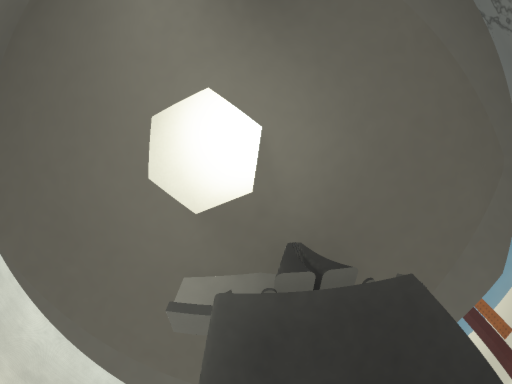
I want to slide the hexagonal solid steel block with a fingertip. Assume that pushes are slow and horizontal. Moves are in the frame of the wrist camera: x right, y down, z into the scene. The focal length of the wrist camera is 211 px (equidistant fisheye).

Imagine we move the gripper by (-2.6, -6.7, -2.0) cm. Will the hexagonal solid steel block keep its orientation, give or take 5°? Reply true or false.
false
